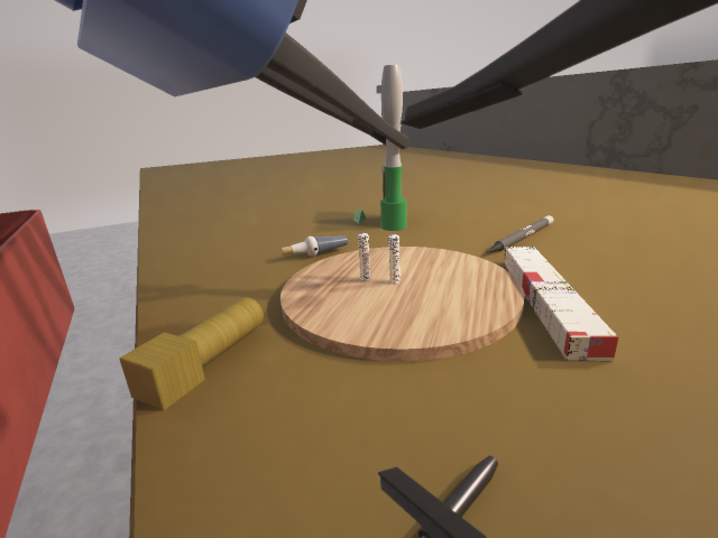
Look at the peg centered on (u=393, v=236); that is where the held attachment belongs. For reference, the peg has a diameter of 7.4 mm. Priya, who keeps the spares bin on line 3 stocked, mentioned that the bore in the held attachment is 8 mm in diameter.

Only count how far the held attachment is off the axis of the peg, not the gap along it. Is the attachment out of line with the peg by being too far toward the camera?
Yes

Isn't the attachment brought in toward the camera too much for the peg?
Yes
